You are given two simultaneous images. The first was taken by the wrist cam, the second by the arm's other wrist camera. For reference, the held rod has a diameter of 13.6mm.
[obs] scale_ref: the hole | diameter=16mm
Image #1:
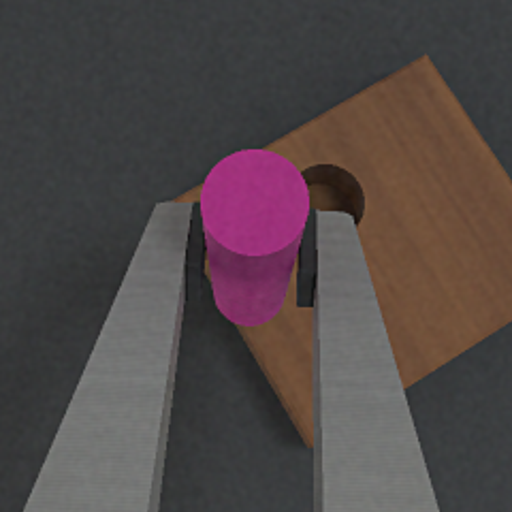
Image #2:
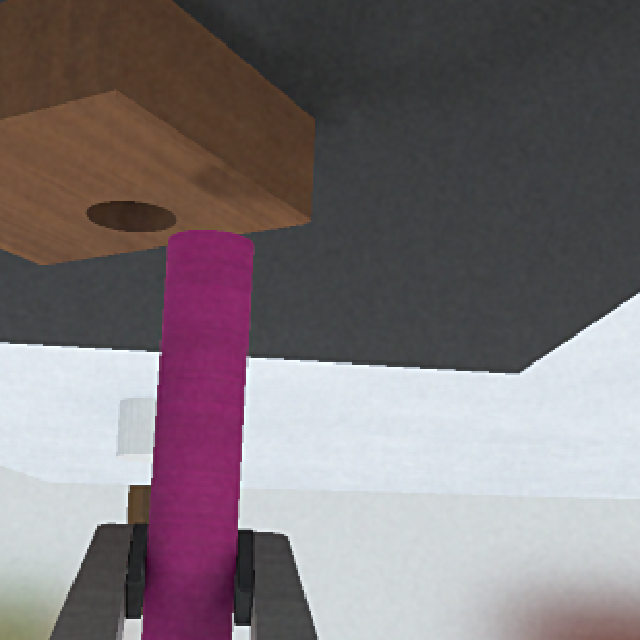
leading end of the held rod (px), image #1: [249, 289]
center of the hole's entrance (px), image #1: [325, 202]
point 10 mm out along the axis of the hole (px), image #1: [328, 191]
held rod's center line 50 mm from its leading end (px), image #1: [252, 240]
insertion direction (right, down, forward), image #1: [-0.04, 0.29, 0.96]
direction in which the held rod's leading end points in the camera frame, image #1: [-0.04, 0.29, 0.96]
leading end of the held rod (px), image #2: [210, 244]
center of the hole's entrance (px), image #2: [131, 217]
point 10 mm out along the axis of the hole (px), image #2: [127, 272]
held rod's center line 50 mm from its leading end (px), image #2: [191, 563]
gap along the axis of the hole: 10.6 mm
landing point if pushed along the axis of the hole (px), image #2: [214, 179]
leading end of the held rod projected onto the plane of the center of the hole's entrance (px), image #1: [249, 297]
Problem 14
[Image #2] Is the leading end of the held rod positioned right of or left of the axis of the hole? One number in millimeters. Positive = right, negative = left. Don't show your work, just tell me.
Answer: +13.3
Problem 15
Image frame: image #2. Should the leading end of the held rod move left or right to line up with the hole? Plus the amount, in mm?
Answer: left, 13.3 mm
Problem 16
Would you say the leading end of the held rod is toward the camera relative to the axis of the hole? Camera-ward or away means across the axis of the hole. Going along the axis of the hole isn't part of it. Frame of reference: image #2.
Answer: yes
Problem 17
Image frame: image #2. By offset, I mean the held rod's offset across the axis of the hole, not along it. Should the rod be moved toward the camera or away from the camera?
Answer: away from the camera
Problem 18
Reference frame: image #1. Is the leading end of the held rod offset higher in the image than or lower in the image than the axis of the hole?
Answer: lower
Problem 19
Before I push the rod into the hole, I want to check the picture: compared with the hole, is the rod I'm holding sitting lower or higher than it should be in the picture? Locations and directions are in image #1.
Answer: lower
